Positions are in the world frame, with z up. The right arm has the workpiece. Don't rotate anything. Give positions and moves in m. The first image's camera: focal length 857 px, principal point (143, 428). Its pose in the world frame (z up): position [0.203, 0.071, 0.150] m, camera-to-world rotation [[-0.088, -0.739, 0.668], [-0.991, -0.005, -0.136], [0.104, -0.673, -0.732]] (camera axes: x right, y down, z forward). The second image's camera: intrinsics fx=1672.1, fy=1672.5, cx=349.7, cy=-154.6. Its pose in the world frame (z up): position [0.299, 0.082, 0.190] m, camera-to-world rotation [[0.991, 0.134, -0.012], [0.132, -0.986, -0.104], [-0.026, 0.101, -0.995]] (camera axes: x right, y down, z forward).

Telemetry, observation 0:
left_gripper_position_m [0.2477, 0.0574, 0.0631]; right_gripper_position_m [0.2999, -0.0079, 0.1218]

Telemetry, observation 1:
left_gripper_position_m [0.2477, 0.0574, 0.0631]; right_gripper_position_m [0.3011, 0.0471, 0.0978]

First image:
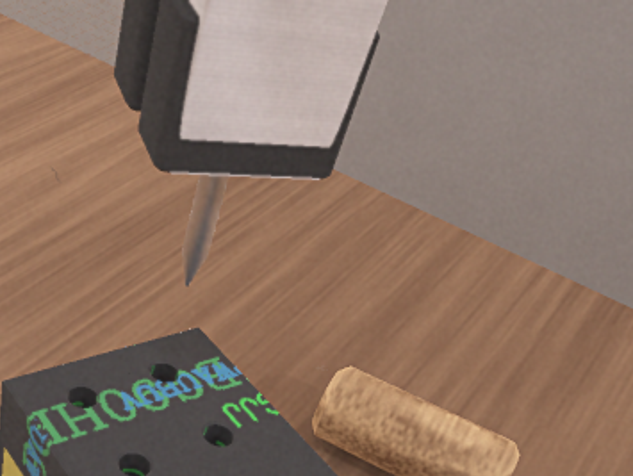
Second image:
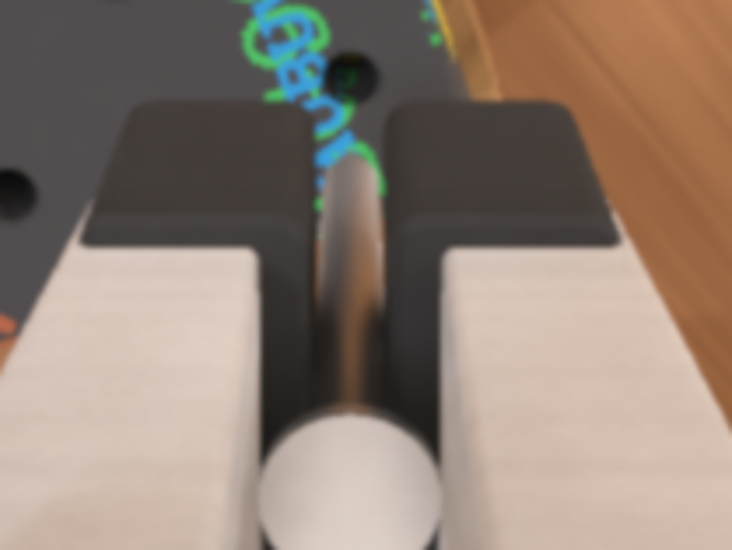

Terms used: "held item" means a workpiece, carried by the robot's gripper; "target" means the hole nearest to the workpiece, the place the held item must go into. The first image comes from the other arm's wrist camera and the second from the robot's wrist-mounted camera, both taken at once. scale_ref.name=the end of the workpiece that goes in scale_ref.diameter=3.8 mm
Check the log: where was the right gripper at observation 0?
[0.2999, -0.0079, 0.1218]
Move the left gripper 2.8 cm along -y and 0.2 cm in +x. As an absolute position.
[0.2497, 0.0294, 0.0631]
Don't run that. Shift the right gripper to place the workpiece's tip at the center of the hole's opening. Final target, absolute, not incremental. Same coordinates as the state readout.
[0.3005, 0.0483, 0.0811]
